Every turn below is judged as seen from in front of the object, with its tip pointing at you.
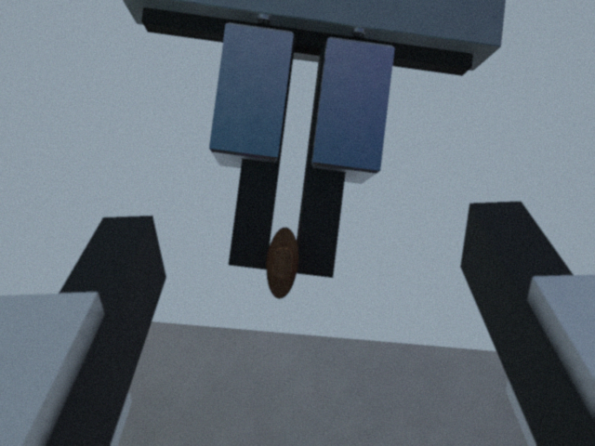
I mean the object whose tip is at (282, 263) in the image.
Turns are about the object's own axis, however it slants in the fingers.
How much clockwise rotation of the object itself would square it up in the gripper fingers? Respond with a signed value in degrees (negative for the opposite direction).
2

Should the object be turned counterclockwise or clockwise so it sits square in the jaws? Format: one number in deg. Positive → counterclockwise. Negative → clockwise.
-2

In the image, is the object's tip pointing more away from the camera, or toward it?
Toward
